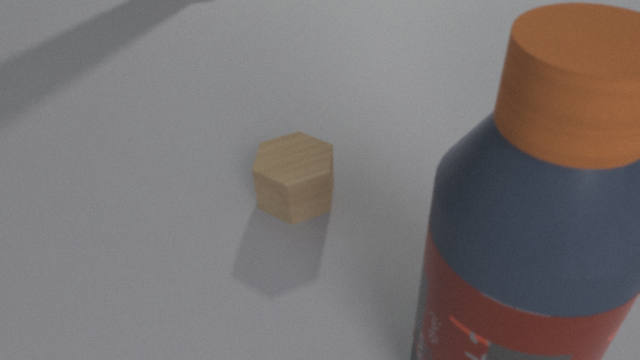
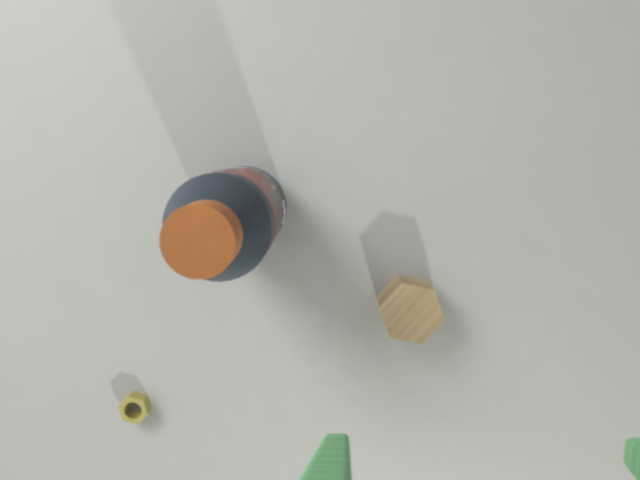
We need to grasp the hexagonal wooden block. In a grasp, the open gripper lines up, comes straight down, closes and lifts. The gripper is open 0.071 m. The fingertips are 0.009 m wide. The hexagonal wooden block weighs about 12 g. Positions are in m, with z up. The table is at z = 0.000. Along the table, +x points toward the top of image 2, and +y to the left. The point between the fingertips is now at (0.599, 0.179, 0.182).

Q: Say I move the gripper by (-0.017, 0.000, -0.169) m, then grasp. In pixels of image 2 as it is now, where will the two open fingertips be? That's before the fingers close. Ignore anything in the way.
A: (339, 314) and (465, 315)

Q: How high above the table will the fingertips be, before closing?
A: 0.013 m

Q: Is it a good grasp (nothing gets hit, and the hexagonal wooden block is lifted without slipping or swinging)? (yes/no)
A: yes
